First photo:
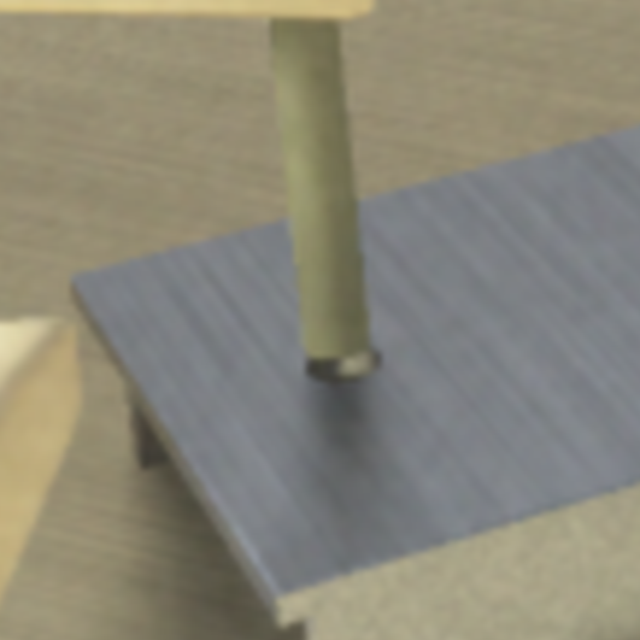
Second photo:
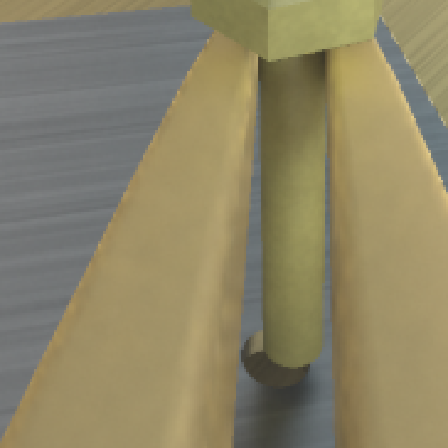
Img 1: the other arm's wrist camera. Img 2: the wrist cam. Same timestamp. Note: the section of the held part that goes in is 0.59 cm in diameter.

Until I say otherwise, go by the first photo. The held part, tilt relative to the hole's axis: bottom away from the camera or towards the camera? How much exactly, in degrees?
7° towards
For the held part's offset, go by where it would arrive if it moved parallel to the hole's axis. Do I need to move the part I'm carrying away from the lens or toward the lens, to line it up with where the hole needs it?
I need to move it away from the lens.
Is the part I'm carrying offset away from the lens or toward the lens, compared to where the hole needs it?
It's offset toward the lens.
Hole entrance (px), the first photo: [343, 363]
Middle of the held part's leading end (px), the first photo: [338, 349]
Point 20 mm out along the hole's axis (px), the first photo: [322, 158]
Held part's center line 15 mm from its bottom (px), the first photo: [321, 185]
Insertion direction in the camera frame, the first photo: [0.05, 0.95, 0.30]
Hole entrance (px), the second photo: [276, 357]
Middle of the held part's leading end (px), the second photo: [293, 344]
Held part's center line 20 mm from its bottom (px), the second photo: [292, 185]
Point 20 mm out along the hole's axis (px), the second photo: [302, 200]
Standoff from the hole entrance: 2 mm
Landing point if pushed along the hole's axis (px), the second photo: [290, 361]
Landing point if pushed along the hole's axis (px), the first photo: [340, 372]
